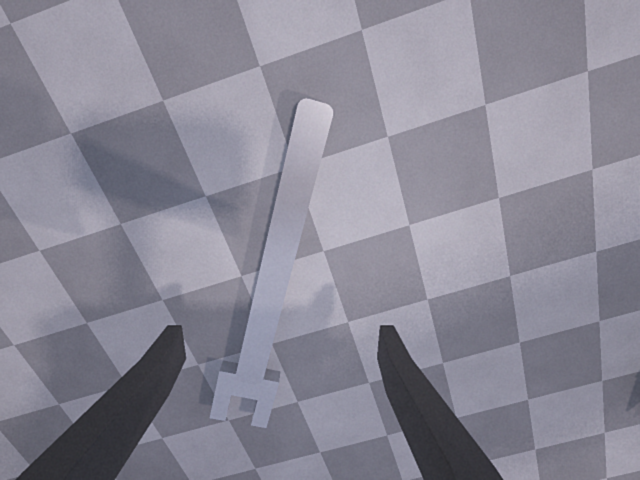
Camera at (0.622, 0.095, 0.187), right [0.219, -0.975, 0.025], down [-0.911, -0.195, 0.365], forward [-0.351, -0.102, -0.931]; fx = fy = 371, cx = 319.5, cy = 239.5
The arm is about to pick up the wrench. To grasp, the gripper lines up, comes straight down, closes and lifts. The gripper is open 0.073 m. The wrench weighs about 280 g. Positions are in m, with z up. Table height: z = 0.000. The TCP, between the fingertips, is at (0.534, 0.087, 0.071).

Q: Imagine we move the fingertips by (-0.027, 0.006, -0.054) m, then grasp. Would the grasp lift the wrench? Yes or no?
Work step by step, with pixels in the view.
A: Open fingertips: (199, 318) and (336, 318)
Their height above the table: 0.017 m
Way in: clear.
Between the pads: nothing. They close 0.007 m short of it.
Answer: No
